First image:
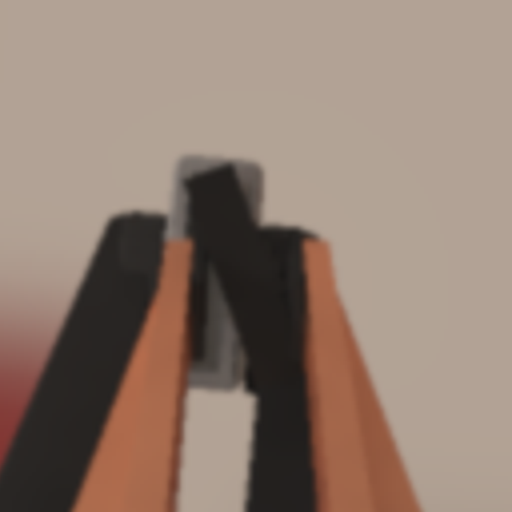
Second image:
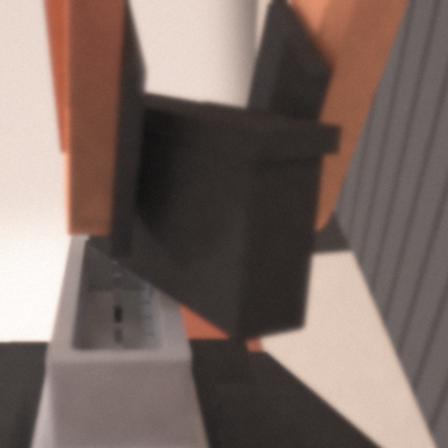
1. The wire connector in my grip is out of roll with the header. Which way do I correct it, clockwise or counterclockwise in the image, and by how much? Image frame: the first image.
Clockwise, by 25.3°.

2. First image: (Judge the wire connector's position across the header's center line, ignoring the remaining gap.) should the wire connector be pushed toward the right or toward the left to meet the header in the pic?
toward the left

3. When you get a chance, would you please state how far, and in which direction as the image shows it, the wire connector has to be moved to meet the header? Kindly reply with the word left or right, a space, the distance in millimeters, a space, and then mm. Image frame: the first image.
left 5.7 mm

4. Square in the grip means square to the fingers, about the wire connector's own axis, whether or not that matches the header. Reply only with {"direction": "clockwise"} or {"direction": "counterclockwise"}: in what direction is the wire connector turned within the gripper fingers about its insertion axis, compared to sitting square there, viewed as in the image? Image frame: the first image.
{"direction": "counterclockwise"}

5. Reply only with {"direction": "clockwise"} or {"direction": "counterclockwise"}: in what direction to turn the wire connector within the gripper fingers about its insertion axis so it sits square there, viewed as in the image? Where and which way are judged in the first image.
{"direction": "clockwise"}

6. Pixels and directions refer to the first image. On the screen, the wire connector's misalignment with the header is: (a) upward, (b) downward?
(b) downward

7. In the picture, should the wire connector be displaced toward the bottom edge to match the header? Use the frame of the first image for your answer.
No
